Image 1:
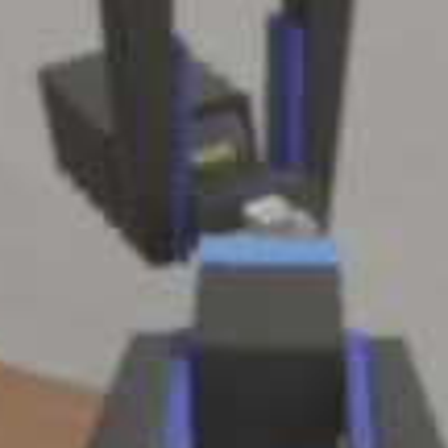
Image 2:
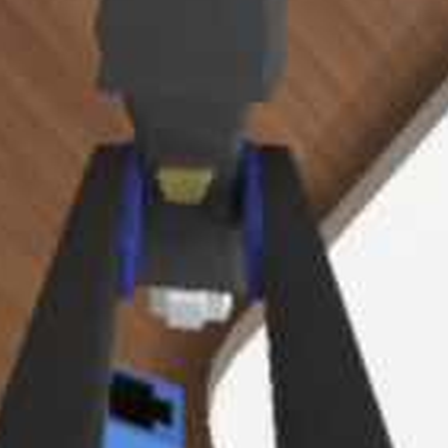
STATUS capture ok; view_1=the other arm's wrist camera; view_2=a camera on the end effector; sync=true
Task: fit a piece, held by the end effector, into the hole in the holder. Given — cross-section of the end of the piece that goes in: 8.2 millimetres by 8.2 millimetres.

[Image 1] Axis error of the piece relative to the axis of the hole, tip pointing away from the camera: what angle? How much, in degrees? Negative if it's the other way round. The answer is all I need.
1
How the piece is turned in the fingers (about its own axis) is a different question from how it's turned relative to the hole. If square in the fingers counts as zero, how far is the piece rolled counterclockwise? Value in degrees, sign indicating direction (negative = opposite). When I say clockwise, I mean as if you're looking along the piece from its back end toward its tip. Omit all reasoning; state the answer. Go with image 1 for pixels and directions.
-10
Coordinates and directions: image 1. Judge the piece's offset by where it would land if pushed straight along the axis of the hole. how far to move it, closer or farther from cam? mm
closer, 0.7 mm
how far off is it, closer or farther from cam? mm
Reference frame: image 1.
farther, 0.7 mm
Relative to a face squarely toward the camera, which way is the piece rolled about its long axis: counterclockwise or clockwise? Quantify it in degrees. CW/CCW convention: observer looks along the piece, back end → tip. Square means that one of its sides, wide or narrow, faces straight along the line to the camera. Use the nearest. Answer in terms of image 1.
35 deg counterclockwise
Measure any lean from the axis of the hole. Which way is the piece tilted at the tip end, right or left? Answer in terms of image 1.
Right
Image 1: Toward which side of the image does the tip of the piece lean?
Right
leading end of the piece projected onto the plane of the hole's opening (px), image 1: [285, 308]
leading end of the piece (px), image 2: [190, 309]
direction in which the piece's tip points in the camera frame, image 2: [0.02, 0.88, 0.47]
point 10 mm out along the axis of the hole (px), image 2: [167, 329]
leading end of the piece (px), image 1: [284, 256]
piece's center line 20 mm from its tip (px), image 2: [192, 141]
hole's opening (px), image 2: [132, 400]
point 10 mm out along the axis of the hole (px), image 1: [269, 260]
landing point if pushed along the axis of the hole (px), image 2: [144, 401]
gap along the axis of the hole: 13.0 mm
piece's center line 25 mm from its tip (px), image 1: [194, 175]
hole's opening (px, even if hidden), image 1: [268, 301]
